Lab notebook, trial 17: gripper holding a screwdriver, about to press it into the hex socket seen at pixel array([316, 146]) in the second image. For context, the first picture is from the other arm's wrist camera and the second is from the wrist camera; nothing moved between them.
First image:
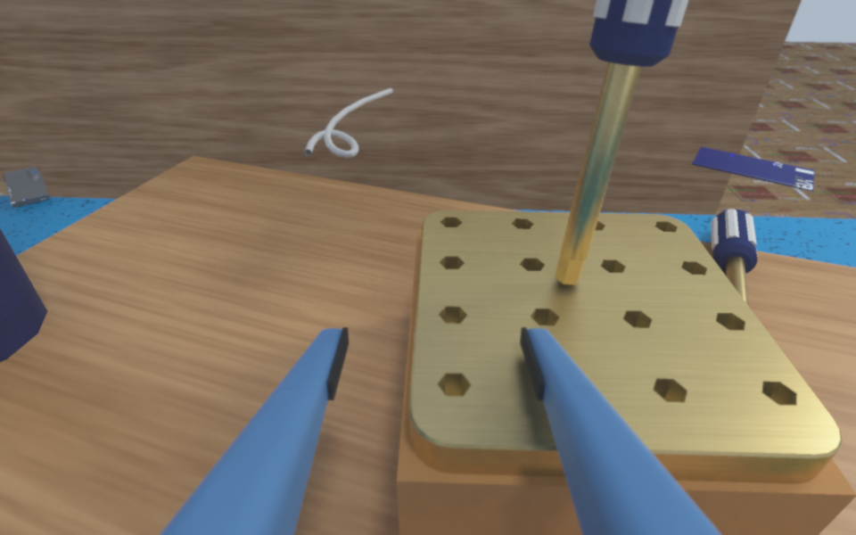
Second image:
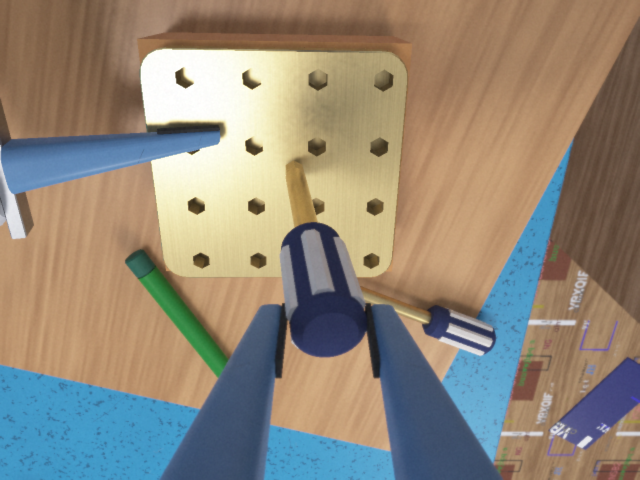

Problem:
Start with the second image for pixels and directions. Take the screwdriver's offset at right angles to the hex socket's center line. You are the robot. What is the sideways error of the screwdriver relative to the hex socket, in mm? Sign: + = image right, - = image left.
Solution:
-10.6 mm

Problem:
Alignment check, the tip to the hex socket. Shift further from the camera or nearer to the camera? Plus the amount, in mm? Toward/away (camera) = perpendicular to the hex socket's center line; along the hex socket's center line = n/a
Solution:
nearer, 9.8 mm

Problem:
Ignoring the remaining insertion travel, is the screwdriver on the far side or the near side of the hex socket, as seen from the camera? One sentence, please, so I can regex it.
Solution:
It is on the far side.

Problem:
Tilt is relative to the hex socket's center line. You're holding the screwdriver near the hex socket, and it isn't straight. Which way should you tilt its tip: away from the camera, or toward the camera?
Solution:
away

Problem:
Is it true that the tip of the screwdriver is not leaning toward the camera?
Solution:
No

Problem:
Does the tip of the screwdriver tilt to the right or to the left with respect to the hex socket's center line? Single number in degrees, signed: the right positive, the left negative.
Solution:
-5
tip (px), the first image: [566, 279]
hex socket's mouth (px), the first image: [532, 264]
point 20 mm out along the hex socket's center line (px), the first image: [540, 216]
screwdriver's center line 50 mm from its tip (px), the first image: [606, 133]
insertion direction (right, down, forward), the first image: [-0.01, 0.81, 0.59]
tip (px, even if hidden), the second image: [293, 169]
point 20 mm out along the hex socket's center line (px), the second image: [318, 159]
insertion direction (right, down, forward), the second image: [-0.03, -0.43, 0.90]
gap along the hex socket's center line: 1.5 mm
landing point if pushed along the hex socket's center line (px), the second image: [293, 168]
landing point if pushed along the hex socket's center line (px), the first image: [566, 283]

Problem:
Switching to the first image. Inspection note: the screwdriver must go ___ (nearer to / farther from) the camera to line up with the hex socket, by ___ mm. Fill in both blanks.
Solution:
Farther from, 7.3 mm

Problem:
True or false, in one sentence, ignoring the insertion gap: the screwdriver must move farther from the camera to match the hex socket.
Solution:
True, it must move farther from the camera.

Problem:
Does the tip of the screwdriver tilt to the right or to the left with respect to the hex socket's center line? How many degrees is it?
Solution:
left, 3 degrees

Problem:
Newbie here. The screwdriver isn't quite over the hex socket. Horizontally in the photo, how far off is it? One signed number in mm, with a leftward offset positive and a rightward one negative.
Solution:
-12.5 mm

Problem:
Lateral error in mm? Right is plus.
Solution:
12.5 mm
